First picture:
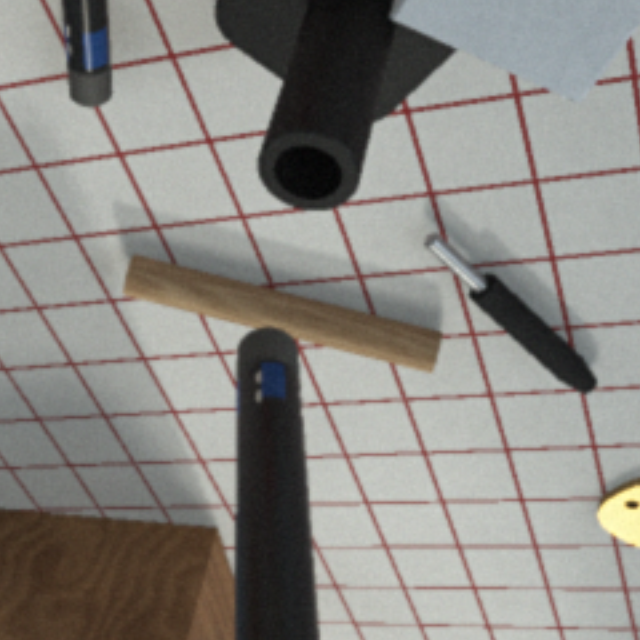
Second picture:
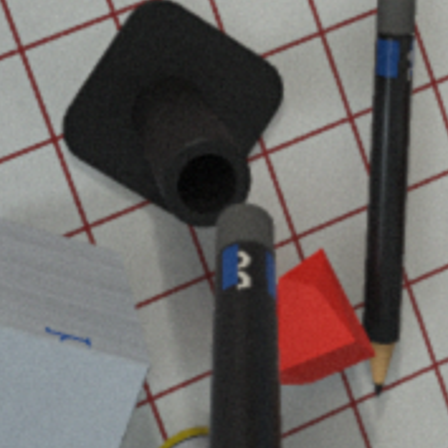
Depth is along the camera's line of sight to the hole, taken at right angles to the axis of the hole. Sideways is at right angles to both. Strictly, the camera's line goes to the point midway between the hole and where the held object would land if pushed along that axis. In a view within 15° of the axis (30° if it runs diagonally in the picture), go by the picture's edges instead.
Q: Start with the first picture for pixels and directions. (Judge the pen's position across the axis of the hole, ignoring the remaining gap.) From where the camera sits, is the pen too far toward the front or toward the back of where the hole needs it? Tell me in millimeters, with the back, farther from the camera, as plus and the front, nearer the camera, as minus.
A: +5.3 mm

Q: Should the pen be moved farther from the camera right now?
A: No

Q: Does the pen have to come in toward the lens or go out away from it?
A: in

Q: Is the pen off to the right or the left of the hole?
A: It's off to the right.

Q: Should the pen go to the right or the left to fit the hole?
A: It should go to the left.

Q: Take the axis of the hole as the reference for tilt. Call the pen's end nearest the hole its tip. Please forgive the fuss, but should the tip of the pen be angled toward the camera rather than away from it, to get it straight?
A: Yes

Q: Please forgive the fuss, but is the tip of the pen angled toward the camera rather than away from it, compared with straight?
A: No

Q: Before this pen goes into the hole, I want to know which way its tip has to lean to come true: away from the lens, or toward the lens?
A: Toward the lens

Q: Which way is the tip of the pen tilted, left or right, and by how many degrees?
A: Left, 9 degrees

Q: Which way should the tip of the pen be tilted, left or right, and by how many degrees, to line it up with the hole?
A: Right, 9 degrees
